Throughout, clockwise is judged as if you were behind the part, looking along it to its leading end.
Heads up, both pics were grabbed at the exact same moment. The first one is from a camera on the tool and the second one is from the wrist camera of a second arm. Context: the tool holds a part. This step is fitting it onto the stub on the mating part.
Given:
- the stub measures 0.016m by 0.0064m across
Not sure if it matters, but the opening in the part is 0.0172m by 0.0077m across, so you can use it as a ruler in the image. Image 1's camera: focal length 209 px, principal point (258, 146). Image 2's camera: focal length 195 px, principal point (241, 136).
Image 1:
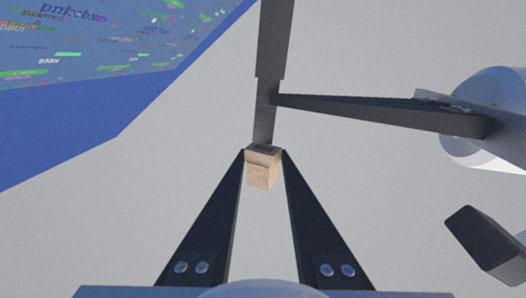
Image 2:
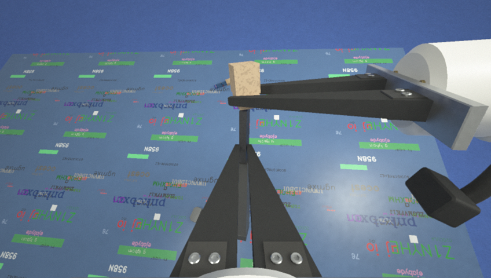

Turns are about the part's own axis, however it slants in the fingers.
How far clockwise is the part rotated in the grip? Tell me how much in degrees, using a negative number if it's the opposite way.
-27
